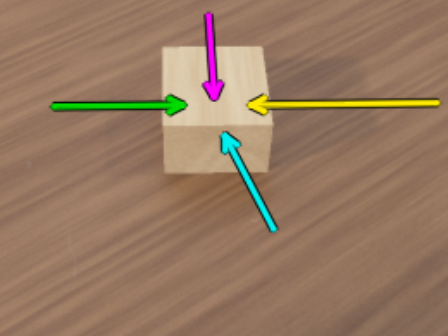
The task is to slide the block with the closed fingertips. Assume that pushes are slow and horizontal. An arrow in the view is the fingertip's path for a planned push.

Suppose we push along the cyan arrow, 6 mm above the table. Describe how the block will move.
It slides along with almost no turn.
